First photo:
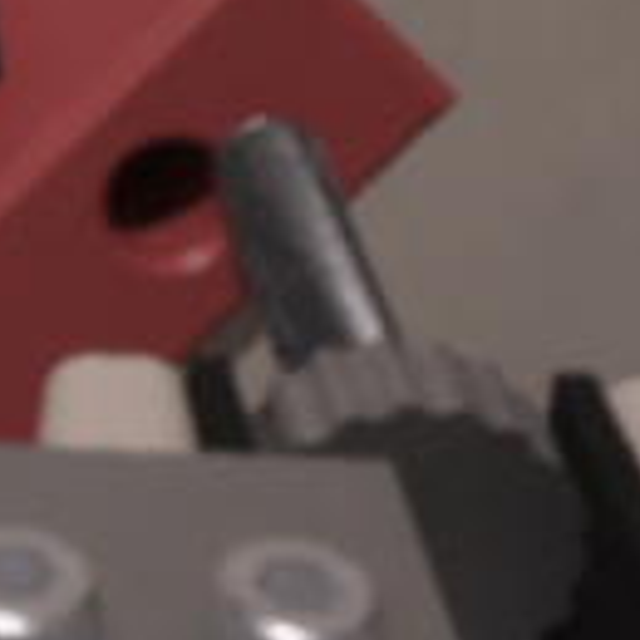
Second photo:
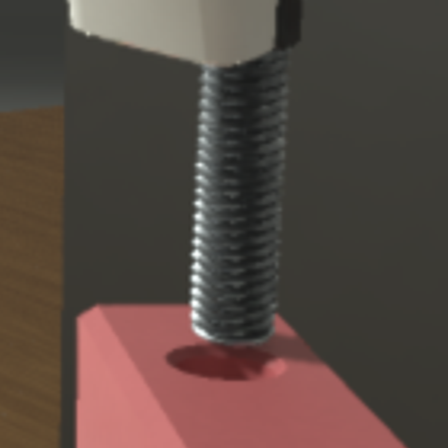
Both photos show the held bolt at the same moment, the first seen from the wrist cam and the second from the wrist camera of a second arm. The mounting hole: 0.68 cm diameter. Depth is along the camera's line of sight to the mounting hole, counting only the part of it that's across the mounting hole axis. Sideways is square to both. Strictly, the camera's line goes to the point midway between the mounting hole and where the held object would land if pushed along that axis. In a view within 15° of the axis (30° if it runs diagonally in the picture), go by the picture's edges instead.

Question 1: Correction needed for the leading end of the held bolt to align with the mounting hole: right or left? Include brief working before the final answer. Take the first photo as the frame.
Tip at (267, 165), mounting hole at (171, 205)
Gap along the axis ≈ 0.7 mm
Pushed straight in, it lands at (263, 159)
Its miss has a component of 100.4 px right
Scale that way ≈ 18.75 px/mm
Offset = 100.4 / 18.75 = 5.4 mm
=> left
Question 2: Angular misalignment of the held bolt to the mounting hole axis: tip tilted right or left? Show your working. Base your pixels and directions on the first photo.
Tip at (267, 165)
20 mm back along its center line: (351, 387)
If it were straight, that would be at (419, 344)
The difference has a component of 79.6 px left
At about 21.77 px/mm, that's 79.6 / 21.77 = 3.7 mm
Its back end leans asin(3.7 / 20) = 11° that way, so its tip points right
=> right
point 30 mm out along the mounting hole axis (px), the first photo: (391, 505)
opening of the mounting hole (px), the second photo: (225, 361)
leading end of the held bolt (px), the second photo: (232, 329)
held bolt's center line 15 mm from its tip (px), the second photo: (241, 134)
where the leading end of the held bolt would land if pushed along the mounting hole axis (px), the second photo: (232, 339)
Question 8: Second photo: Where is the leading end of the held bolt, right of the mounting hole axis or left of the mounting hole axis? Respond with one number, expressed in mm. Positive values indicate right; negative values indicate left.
0.5
